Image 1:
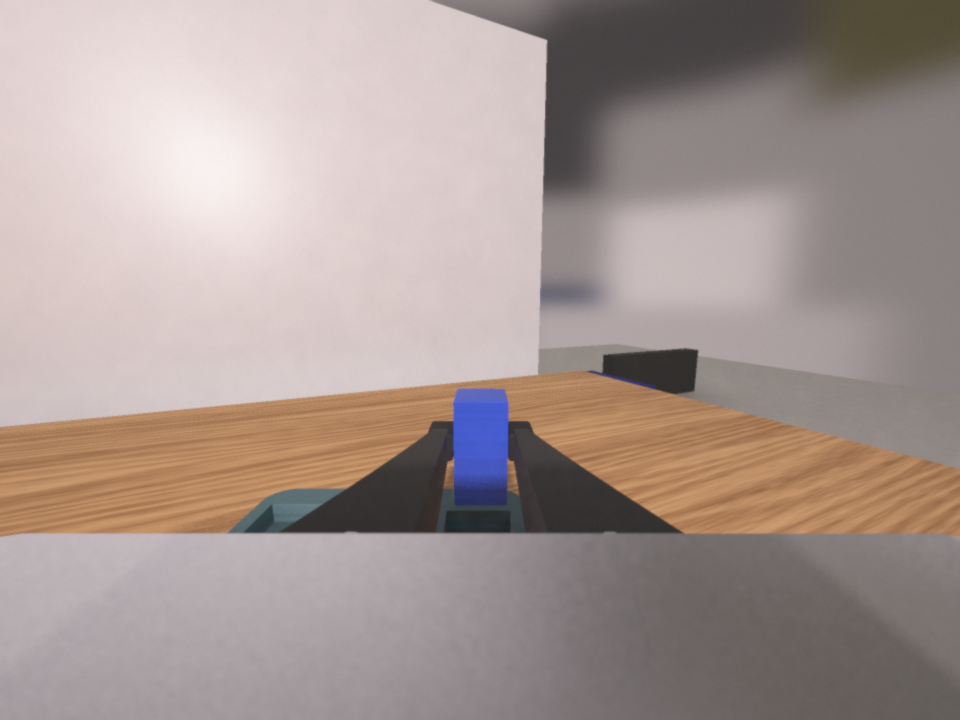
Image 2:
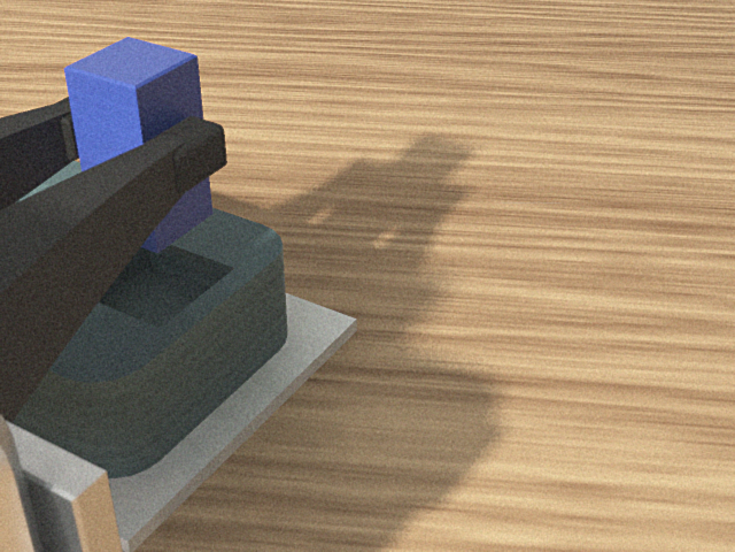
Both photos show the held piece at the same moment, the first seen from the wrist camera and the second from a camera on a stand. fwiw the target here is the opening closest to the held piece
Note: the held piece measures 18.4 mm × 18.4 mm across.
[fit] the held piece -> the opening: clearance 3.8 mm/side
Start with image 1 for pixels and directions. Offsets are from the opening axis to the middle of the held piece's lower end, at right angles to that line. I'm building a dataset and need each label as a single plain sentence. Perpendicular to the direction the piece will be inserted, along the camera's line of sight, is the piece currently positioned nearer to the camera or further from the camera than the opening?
It is positioned further from the camera.
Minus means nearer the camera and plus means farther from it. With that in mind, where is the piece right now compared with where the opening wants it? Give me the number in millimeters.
+1.6 mm
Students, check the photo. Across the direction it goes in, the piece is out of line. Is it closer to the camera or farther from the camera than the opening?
Farther
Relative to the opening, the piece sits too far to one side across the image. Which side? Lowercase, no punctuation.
right
